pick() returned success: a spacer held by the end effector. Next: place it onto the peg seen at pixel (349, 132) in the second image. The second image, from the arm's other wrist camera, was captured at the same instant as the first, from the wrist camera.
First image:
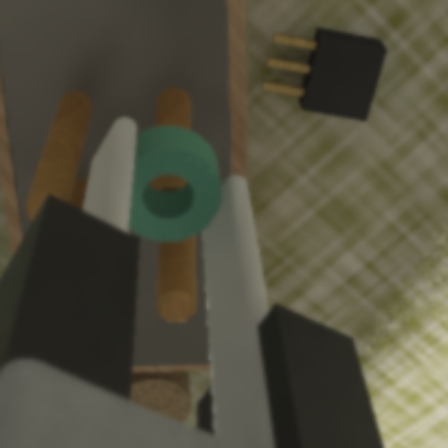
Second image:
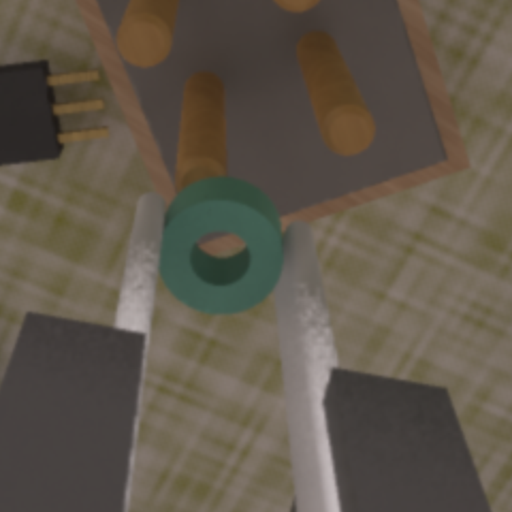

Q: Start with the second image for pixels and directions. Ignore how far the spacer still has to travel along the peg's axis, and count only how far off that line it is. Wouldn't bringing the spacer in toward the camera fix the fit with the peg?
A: Yes

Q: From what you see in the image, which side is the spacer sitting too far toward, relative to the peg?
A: The left
